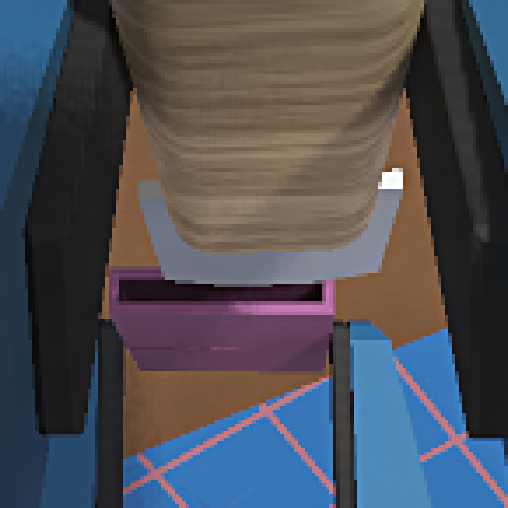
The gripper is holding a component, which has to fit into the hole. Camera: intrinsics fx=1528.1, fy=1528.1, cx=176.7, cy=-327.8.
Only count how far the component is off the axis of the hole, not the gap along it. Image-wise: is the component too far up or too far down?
Too far down
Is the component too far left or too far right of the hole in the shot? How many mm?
Right, 7 mm
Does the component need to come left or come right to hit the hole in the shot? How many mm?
Left, 7 mm
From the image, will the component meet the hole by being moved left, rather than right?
Yes
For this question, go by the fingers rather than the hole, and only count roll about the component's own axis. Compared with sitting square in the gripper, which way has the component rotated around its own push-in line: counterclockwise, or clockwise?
It has rotated counterclockwise, by 2 degrees.
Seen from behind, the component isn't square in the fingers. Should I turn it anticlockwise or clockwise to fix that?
clockwise
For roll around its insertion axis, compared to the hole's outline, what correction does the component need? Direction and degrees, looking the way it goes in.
Clockwise 2°
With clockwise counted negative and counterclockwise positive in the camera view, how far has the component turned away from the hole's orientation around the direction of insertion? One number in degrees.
+2°
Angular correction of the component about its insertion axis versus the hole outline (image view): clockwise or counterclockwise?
clockwise
